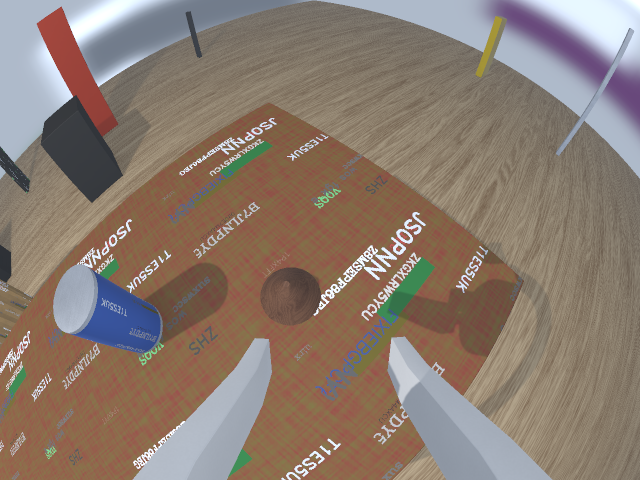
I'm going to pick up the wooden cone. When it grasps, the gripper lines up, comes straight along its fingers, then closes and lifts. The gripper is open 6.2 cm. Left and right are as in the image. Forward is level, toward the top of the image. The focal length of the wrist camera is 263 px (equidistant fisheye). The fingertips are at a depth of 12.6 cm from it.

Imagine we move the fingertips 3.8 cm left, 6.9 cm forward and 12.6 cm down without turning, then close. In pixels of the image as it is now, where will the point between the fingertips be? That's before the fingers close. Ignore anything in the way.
(288, 297)

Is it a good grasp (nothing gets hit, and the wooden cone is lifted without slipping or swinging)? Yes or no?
No

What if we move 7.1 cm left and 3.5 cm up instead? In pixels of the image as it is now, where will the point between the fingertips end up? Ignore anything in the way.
(167, 340)

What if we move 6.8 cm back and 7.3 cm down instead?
(327, 444)

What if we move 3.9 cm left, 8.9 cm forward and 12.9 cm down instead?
(288, 280)

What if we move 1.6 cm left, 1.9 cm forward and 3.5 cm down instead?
(304, 331)
